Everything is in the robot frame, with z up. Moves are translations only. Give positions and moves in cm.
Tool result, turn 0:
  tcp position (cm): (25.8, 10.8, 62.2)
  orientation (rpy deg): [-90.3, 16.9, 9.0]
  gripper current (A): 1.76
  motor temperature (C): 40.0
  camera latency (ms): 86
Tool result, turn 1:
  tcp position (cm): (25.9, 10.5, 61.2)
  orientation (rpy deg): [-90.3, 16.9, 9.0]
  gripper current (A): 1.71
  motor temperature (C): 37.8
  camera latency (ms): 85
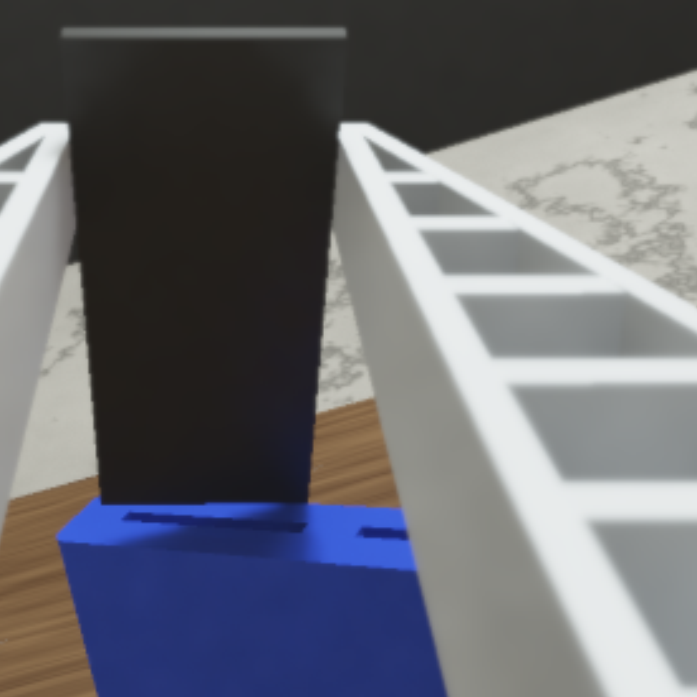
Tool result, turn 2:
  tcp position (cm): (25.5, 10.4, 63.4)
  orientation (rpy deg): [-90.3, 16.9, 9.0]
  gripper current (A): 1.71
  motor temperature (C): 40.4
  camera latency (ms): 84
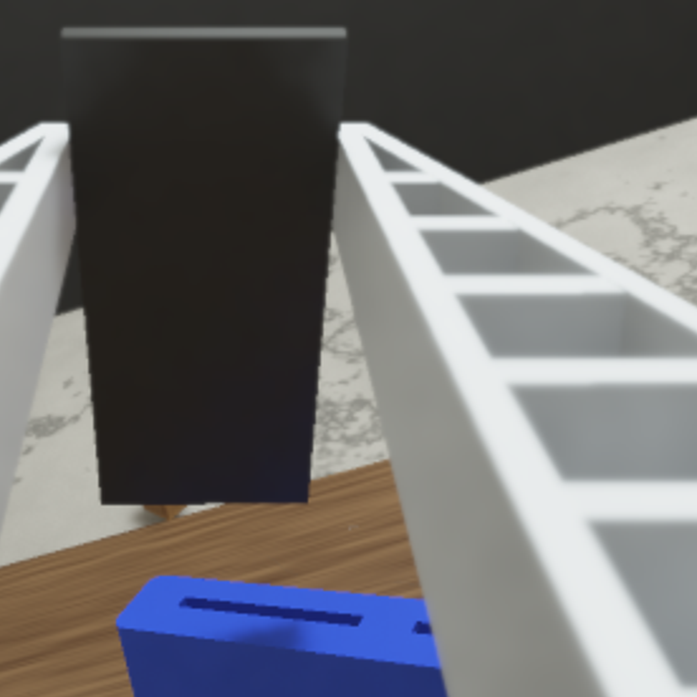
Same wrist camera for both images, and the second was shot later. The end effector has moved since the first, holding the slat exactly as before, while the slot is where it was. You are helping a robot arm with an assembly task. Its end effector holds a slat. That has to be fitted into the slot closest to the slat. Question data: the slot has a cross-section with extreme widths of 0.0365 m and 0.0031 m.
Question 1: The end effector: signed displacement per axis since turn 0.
(-0.3, -0.4, 1.2)

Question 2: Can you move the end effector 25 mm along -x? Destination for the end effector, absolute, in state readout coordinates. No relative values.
(23.0, 10.4, 63.4)
